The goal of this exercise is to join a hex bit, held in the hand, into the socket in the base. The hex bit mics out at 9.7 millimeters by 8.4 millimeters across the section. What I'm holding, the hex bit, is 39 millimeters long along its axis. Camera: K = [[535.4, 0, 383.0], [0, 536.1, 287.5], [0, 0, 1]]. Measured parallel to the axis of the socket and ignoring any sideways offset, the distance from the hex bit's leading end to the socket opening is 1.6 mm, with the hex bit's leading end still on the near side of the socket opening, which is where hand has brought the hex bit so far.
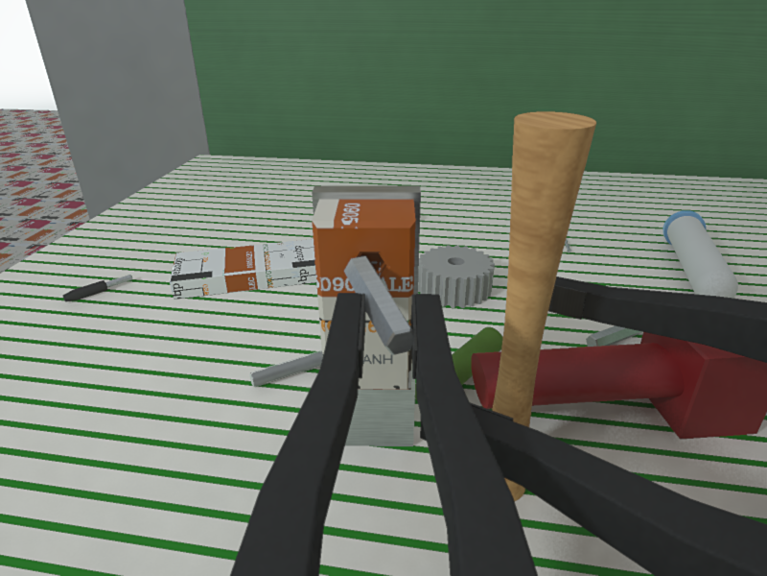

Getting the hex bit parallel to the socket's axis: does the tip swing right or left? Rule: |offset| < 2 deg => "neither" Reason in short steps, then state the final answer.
Tip at x=357, y=267
30 mm back along its center line: x=390, y=322
If it were straight, that would be at x=351, y=317
The difference has a component of 39.3 px right
At about 3.58 px/mm, that's 39.3 / 3.58 = 11.0 mm
Its back end leans asin(11.0 / 30) = 22° that way, so its tip points left
Answer: Right

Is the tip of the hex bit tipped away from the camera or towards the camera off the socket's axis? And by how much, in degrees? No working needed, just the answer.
Towards, 4 deg

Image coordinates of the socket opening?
x=370, y=267

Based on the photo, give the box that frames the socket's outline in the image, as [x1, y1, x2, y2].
[355, 254, 385, 279]

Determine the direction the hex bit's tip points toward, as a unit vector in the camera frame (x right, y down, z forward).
[-0.34, -0.55, 0.76]

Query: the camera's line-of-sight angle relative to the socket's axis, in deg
27 deg

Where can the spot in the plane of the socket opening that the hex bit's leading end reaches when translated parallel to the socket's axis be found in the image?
x=358, y=265

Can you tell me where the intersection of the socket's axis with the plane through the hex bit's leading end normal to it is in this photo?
x=370, y=269
